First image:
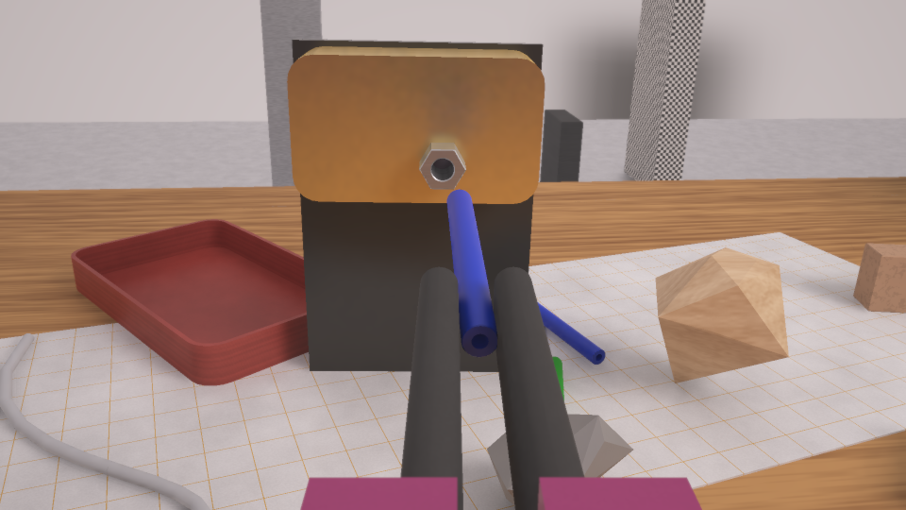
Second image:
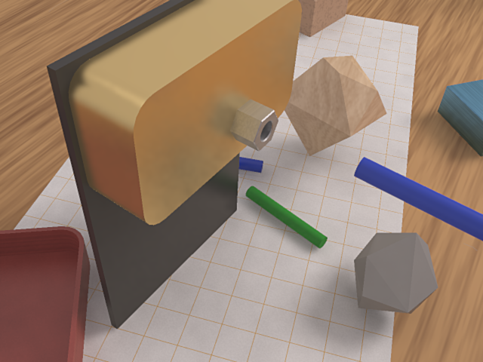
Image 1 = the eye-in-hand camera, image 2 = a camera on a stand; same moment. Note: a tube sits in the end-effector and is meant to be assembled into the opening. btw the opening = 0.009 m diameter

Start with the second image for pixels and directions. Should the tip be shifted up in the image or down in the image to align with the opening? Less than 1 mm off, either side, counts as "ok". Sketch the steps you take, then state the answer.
Tip at (359, 166), opening at (266, 131)
Gap along the axis ≈ 40.5 mm
Pushed straight in, it lands at (273, 125)
Its miss has a component of 7.8 px up in the image
Scale that way ≈ 2.4 px/mm
Offset = 7.8 / 2.4 = 3.2 mm
Answer: Down
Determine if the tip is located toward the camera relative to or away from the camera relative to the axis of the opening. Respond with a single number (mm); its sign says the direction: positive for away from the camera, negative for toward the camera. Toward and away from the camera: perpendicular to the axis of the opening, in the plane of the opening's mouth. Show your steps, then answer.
The second image: tip at (359, 166), opening at (266, 131)
The first image: tip at (459, 201), opening at (442, 169)
Let g be the gap along the axis, d the offset away from the second image's camera, and s the offset downward in the second image
s ≈ -3.2 mm
In the second image it looks 38.9 mm out along the axis: 0.92 g + 0.39 d = 38.9
In the first image it looks 5.1 mm across the axis (right is positive): 0.68 d - 0.73 s = 5.1
Solving: g = 40.6 mm, d = 4.1 mm
Answer: 4.1
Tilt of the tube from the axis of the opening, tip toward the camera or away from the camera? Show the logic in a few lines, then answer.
If it were straight, the tube would be seen about 77° from end-on
It's seen about 79° from end-on
Its back end leans 79 - 77 = 2° away from the camera, so its tip points toward the camera
Answer: Toward
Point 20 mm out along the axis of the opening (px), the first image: (443, 183)
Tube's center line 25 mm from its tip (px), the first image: (463, 227)
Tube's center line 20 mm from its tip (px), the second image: (406, 190)
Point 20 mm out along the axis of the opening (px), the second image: (308, 151)
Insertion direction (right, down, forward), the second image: [-0.81, -0.44, 0.39]
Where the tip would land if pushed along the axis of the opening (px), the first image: (455, 171)
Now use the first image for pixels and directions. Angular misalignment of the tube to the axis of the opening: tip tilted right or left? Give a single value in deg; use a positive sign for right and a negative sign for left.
-1
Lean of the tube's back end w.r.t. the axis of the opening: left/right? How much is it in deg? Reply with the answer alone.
1 degree right
